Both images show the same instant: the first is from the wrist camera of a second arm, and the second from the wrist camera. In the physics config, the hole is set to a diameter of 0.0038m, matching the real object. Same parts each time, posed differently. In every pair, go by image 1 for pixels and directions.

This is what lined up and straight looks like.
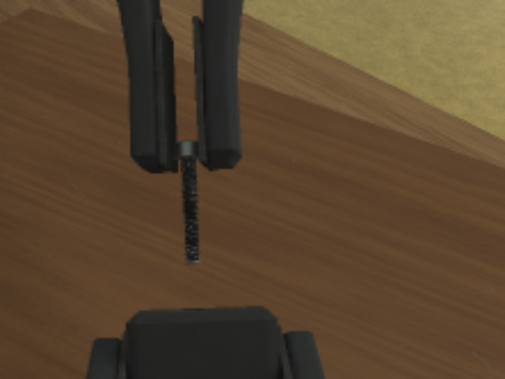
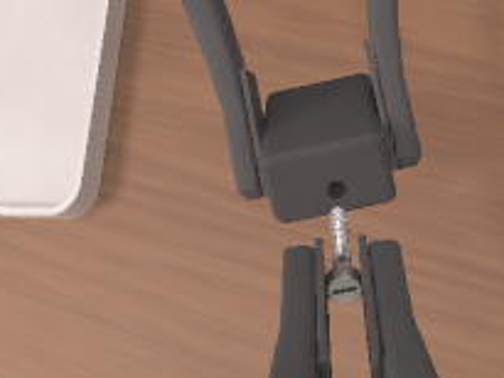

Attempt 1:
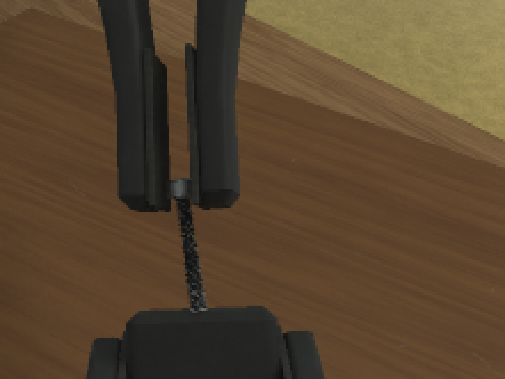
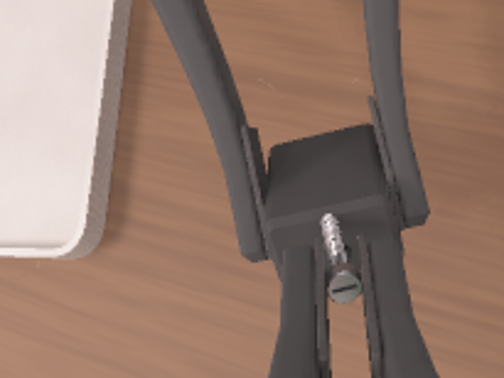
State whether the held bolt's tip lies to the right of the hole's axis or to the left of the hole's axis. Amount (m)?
right, 0.0006 m

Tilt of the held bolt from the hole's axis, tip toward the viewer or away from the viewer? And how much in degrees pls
away, 3°

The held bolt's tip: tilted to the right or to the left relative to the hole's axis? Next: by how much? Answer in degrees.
right, 6°

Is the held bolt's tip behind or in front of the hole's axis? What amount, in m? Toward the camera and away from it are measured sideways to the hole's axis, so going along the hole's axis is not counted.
in front, 0.0075 m

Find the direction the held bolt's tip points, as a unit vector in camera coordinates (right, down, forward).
[0.14, 0.98, -0.15]

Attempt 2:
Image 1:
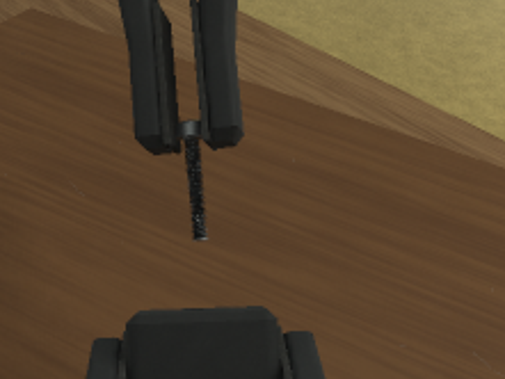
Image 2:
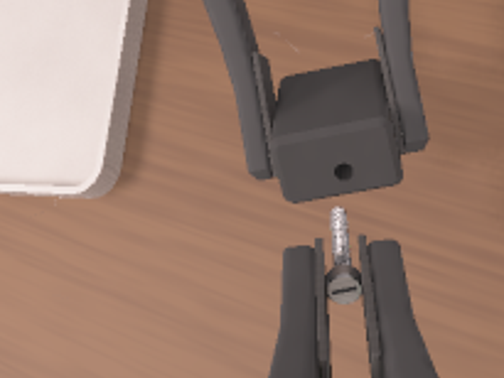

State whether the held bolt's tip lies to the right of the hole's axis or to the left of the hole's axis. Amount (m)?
right, 0.0014 m

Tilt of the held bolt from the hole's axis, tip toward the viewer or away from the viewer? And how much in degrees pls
0°

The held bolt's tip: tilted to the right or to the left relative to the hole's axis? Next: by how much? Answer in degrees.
right, 2°

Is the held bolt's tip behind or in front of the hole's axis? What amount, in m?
behind, 0.0012 m

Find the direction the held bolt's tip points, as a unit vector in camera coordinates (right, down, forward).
[0.08, 0.98, -0.20]

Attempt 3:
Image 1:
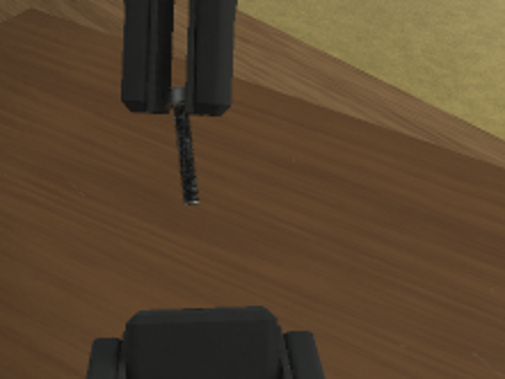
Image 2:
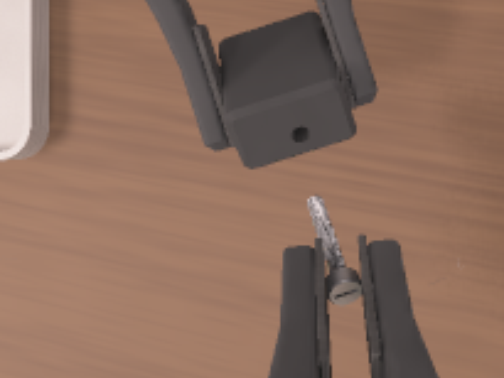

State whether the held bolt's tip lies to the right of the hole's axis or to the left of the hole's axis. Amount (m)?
right, 0.0003 m

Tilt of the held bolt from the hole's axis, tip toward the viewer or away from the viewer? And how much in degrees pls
toward, 2°

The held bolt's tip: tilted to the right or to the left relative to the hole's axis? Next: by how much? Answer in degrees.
right, 4°

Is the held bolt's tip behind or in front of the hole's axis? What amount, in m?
behind, 0.0013 m

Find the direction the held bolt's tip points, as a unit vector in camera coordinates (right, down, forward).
[0.11, 0.96, -0.24]
